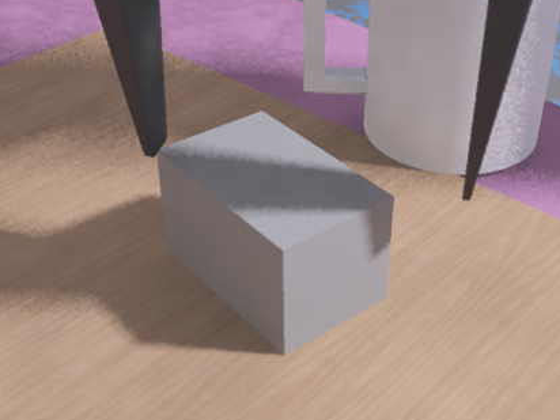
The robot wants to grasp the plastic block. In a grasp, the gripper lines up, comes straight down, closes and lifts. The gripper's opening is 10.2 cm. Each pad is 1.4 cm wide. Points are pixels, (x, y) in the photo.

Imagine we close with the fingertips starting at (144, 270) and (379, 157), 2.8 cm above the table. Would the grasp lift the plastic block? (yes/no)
yes
